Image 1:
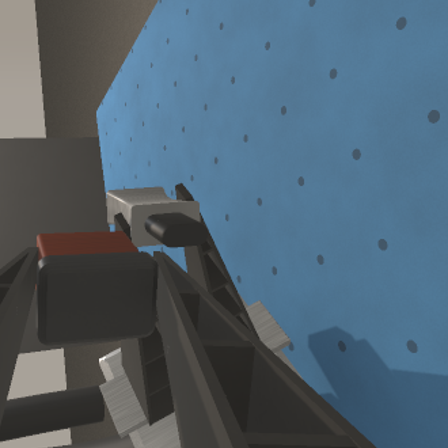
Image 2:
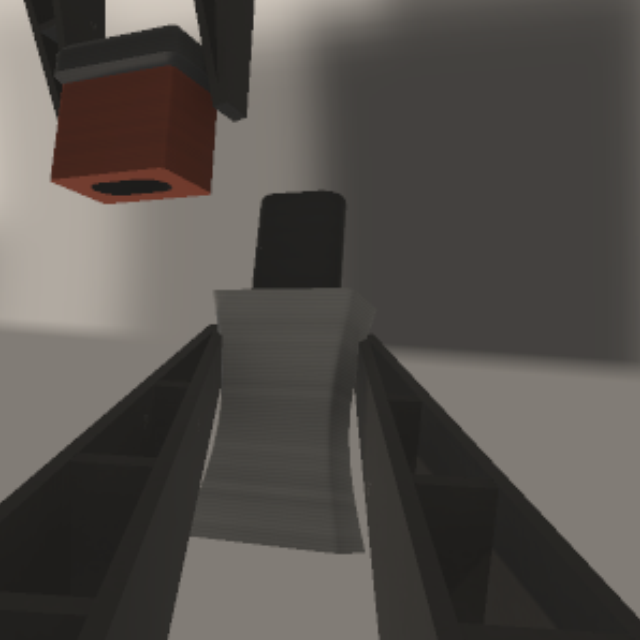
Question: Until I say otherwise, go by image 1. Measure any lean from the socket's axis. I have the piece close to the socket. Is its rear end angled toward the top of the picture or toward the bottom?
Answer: Bottom
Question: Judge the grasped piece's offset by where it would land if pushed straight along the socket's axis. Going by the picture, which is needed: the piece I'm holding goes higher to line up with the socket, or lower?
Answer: lower
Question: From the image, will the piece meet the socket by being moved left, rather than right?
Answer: Yes
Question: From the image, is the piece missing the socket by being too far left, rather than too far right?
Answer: No
